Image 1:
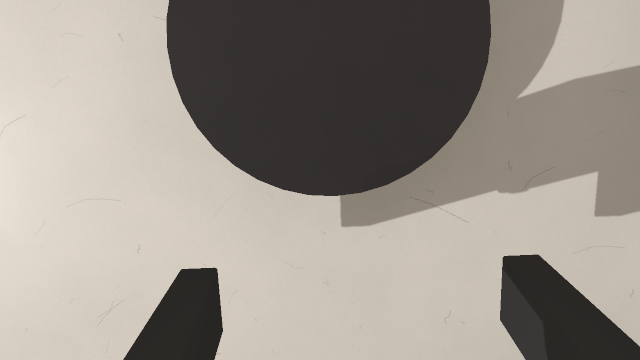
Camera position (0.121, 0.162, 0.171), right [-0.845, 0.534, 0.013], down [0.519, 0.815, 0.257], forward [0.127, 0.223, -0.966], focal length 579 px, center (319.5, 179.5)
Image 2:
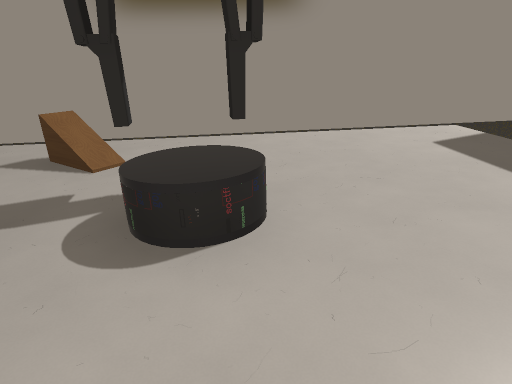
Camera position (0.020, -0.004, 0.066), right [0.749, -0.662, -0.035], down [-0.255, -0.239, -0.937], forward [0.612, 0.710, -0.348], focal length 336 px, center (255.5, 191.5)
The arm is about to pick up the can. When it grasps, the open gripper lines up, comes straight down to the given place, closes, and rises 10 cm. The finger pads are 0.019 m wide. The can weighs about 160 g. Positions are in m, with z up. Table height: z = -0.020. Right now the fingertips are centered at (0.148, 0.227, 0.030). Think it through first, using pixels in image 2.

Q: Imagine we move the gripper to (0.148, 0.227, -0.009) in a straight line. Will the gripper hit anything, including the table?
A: Path of the gripper's tip: (182, 121) to (187, 170)
Height above the table: 0.050 m to 0.011 m
Nothing is in the way.
Answer: No.
